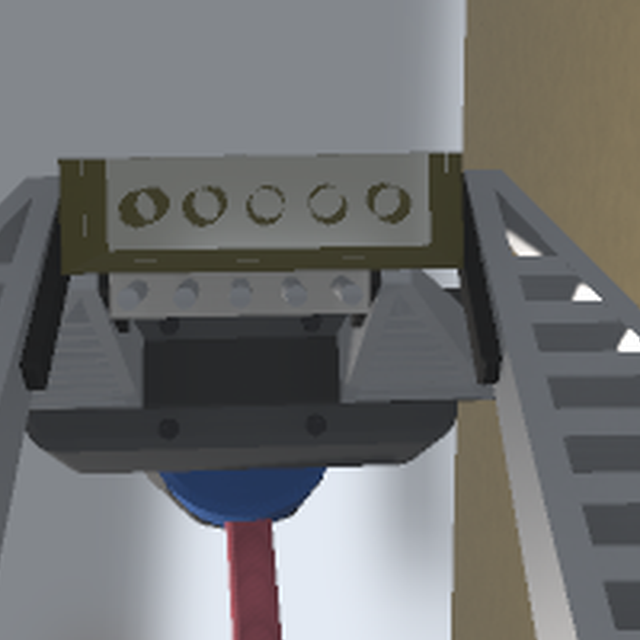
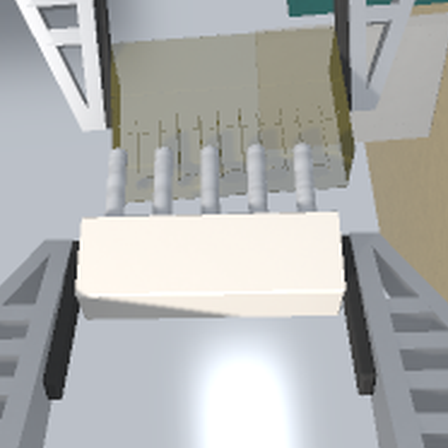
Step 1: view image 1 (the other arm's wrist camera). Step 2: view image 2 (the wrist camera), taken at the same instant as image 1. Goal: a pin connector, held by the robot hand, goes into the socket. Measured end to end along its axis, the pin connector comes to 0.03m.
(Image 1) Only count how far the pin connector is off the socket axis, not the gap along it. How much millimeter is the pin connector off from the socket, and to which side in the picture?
4.0 mm to the left
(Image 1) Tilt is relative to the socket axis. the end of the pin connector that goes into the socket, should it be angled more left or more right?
left
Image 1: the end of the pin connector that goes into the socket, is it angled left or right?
right
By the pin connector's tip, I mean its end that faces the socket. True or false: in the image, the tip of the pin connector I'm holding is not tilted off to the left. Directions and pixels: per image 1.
True
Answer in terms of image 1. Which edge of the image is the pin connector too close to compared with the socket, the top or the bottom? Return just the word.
bottom
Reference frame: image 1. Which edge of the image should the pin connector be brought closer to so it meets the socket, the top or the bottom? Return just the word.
top
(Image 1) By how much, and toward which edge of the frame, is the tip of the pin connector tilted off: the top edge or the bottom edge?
2° toward the top edge
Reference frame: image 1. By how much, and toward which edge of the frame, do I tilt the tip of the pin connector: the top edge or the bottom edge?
2° toward the bottom edge
